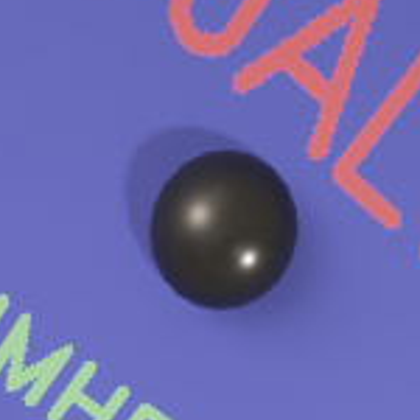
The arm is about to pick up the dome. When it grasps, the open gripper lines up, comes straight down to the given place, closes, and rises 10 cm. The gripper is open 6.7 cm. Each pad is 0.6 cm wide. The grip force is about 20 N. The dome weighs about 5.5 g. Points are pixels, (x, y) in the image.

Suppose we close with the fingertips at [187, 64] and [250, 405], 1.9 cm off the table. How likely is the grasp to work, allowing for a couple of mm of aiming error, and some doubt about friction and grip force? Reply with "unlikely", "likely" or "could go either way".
unlikely
